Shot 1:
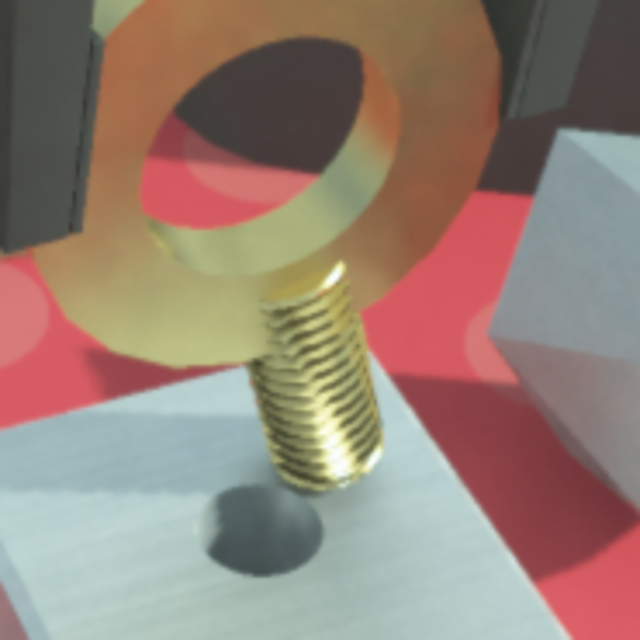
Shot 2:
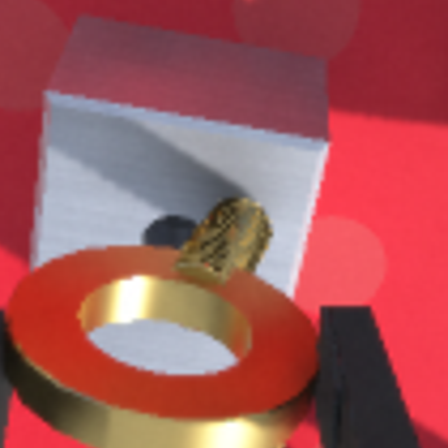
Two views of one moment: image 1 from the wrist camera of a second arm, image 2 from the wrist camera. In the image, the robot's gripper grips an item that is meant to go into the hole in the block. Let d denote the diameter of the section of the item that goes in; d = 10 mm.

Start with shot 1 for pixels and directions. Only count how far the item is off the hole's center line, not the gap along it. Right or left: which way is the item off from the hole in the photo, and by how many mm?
Right, 4.9 mm

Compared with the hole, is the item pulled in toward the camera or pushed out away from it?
Pushed out

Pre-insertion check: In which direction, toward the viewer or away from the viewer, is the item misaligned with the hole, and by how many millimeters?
Away from the viewer, 9.0 mm

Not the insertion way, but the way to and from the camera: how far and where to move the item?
9.0 mm closer to the camera

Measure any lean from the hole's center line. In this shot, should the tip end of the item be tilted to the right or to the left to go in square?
It should be tilted to the left.

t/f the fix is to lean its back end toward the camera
false
